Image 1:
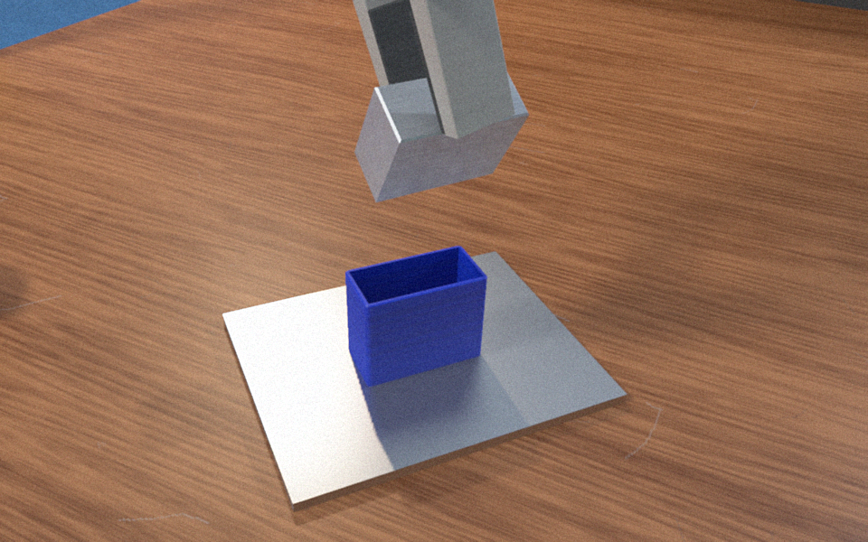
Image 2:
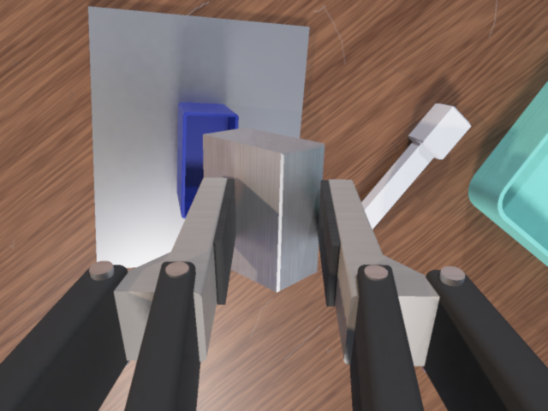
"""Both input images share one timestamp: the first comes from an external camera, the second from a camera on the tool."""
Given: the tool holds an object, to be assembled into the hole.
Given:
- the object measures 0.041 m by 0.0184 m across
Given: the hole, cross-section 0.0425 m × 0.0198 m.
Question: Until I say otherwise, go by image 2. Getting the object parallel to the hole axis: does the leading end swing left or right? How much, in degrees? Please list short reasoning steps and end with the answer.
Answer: Leading end at (224, 191)
30 mm back along its center line: (292, 215)
If it were straight, that would be at (240, 222)
The difference has a component of 55.6 px right
At about 3.46 px/mm, that's 55.6 / 3.46 = 16.1 mm
Its back end leans asin(16.1 / 30) = 32° that way, so its leading end points left
So: 32° right
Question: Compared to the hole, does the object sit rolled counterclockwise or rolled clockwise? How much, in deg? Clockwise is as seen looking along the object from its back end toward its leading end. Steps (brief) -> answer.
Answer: Across its leading end, its midline runs from (224, 132) to (225, 246)
Matched to the hole, that would run from (227, 132) to (222, 247)
So it's rolled about 4° counterclockwise
So: 4° counterclockwise
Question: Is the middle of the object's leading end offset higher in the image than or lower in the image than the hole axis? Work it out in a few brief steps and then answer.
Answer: Leading end at (224, 191), hole at (209, 167)
Gap along the axis ≈ 42.2 mm
Pushed straight in, it lands at (210, 163)
Its miss has a component of 4.3 px up in the image
Scale that way ≈ 2.35 px/mm
Offset = 4.3 / 2.35 = 1.8 mm
So: higher
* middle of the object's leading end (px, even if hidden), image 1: (424, 164)
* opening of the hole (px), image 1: (416, 274)
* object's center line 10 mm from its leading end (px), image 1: (432, 146)
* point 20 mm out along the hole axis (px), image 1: (417, 224)
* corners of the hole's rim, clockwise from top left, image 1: (348, 271), (459, 247), (483, 276), (368, 304)
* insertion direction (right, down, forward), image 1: [-0.03, 0.82, 0.57]
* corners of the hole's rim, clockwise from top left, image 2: (186, 114), (235, 117), (230, 215), (184, 216)
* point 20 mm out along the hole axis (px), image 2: (215, 179)
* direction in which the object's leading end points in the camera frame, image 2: [-0.72, -0.24, 0.65]
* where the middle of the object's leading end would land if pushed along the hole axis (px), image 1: (421, 273)
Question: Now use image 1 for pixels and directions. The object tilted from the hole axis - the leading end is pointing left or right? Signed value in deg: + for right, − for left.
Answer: -13
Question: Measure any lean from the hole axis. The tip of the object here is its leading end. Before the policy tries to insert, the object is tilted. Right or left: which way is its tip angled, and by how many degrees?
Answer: Left, 13 degrees
